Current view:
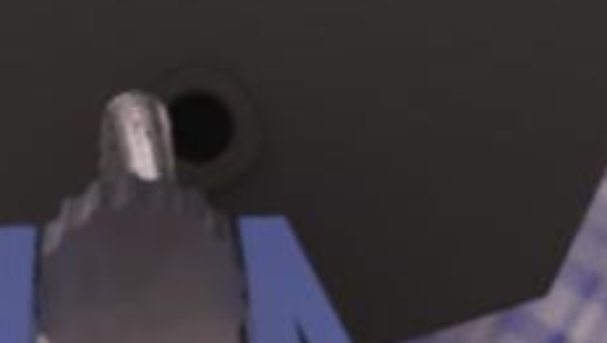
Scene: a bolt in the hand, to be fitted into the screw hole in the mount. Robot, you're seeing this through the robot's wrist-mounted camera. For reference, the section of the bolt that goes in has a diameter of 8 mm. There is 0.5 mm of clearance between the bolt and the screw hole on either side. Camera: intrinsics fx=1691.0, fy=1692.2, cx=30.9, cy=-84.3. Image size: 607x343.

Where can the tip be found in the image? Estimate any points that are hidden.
(135, 123)
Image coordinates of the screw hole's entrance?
(196, 129)
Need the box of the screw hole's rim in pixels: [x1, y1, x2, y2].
[162, 94, 232, 164]
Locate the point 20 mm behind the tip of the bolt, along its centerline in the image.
(137, 185)
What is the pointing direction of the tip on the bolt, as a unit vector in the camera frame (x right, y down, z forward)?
[0.05, -0.20, 0.98]
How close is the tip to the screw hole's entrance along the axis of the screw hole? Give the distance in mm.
Can't tell exactly from nearly end-on: probably 5 to 28 mm. A side view would settle it.
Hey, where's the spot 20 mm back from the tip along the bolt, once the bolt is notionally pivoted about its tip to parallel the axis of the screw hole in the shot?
(118, 132)
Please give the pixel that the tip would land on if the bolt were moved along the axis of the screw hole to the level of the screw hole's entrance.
(148, 116)
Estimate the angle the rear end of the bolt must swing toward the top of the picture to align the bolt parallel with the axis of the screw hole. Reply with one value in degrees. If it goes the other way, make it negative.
16
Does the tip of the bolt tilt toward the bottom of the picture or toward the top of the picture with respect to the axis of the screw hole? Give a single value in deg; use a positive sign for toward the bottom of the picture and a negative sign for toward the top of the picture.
-16
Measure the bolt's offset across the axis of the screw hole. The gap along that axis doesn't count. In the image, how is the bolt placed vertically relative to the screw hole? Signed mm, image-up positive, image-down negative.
+1.6 mm
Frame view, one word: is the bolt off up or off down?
up
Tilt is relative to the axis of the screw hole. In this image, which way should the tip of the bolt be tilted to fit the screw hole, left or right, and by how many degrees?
Right, 5 degrees
